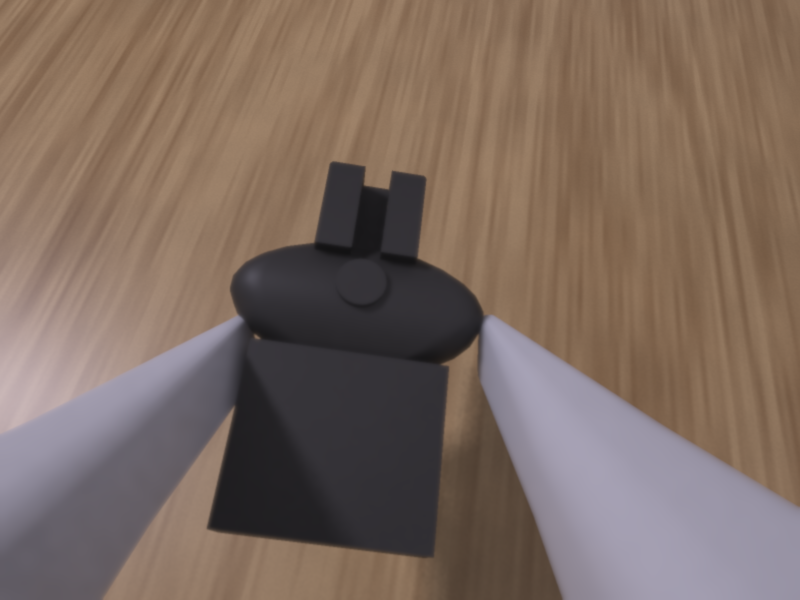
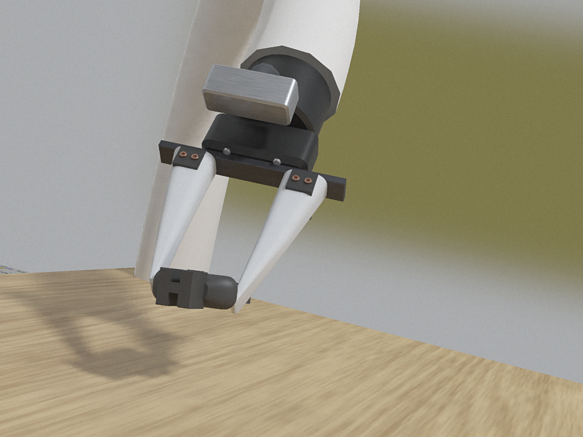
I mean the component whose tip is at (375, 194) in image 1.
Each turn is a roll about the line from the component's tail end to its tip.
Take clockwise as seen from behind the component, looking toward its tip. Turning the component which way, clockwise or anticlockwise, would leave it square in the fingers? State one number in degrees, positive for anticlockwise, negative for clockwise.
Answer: 6
